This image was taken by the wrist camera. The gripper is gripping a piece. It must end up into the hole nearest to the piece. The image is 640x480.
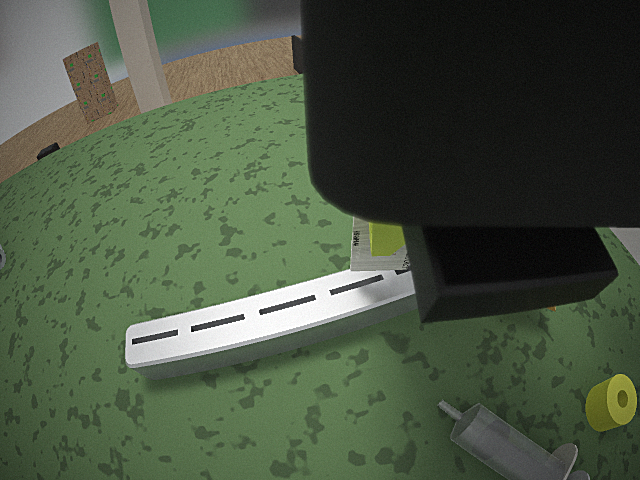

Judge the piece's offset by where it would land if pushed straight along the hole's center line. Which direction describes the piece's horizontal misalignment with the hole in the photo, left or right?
Right
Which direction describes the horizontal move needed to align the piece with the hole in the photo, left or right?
Left
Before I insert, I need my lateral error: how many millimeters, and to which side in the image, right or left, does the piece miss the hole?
8 mm, right
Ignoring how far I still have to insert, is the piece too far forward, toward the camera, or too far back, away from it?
It's too far back.
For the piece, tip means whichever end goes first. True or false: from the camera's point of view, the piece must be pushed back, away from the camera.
False
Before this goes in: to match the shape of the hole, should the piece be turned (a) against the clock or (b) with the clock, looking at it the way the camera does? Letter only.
a
